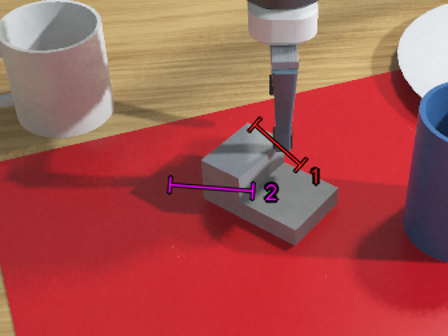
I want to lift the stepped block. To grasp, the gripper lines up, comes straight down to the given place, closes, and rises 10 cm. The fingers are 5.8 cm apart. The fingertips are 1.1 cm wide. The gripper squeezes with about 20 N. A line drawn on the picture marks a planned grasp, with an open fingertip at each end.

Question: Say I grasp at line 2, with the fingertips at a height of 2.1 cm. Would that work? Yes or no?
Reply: No
